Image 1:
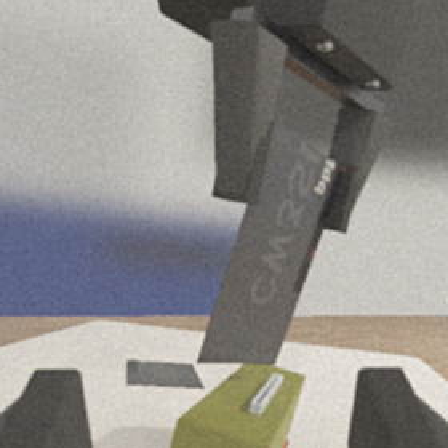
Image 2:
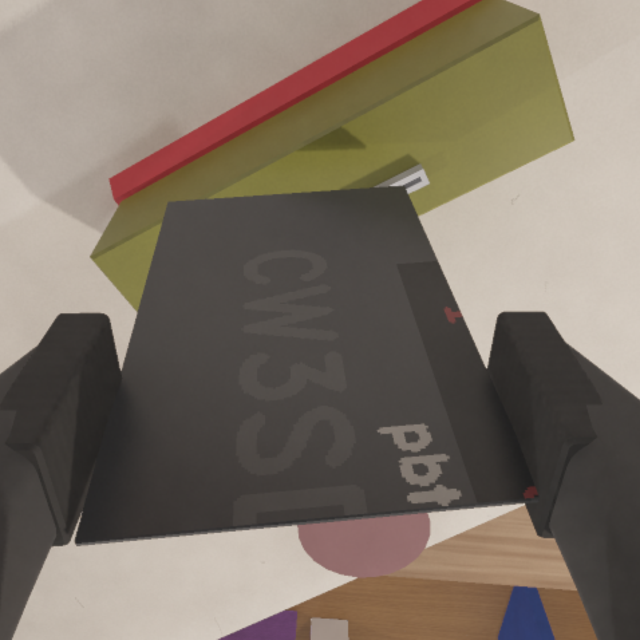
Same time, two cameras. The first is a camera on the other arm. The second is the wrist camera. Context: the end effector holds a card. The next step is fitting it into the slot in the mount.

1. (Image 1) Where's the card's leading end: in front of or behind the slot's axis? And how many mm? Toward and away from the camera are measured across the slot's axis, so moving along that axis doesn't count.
behind, 0.2 mm
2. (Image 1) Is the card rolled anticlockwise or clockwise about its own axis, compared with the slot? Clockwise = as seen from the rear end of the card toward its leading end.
clockwise
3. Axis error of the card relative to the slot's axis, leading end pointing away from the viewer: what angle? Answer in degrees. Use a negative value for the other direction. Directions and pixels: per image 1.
0
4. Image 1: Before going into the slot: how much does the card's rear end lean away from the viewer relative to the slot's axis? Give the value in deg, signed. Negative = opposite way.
0
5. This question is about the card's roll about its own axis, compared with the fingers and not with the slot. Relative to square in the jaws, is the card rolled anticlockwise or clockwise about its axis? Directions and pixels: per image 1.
anticlockwise
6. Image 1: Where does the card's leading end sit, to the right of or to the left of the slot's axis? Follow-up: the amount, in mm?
left, 14.1 mm
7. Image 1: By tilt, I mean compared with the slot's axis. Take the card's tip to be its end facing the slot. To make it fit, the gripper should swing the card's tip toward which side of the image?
Right
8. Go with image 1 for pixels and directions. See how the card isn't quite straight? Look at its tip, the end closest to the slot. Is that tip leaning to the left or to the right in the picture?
Left
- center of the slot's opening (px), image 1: [269, 387]
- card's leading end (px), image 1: [239, 364]
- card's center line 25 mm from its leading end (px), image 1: [259, 305]
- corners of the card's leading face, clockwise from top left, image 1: [198, 363], [272, 363], [274, 364], [199, 364]
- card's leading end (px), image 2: [287, 194]
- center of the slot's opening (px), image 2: [320, 229]
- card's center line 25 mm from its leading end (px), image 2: [291, 250]
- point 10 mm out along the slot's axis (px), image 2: [322, 247]
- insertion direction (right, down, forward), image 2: [-0.05, -0.56, 0.83]
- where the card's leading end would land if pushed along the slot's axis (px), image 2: [287, 184]
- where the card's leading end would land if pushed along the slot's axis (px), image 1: [235, 378]
